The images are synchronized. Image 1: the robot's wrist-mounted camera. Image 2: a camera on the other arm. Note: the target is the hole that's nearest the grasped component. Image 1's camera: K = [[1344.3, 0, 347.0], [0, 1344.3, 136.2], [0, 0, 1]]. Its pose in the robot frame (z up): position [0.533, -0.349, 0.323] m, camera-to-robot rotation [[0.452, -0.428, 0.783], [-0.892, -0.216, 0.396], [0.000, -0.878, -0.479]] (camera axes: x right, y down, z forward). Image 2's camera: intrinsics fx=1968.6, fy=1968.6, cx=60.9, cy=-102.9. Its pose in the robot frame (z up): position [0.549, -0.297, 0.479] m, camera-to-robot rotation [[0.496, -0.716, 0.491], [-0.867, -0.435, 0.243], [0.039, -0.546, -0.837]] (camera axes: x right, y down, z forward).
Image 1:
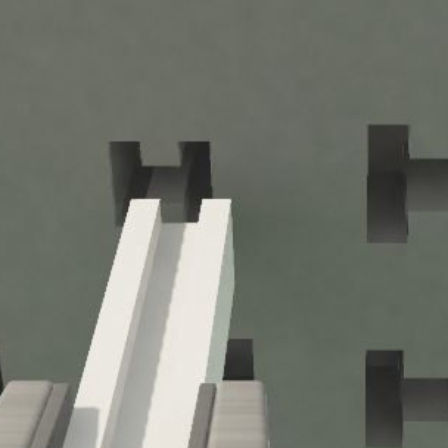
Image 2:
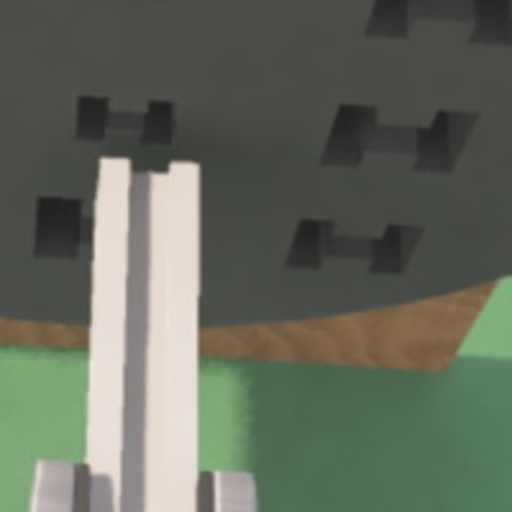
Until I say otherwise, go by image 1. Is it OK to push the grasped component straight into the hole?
No. Shift the grasped component 4.6 mm left and 4.0 mm towards the camera. Then guide it straight in.
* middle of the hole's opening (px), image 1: (162, 185)
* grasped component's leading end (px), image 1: (184, 240)
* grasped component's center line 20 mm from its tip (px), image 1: (167, 323)
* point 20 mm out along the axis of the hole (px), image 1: (143, 264)
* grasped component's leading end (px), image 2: (146, 181)
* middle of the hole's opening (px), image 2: (125, 122)
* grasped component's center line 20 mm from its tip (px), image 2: (143, 311)
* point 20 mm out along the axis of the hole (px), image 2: (121, 252)
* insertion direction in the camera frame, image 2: [0.05, -0.84, 0.55]
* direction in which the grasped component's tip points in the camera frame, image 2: [0.05, -0.82, 0.57]
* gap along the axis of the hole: 6.7 mm
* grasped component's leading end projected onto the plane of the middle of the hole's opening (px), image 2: (147, 139)
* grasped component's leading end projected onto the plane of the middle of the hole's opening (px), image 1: (189, 214)

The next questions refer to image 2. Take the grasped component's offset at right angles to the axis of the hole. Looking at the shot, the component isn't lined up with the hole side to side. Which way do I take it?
Left
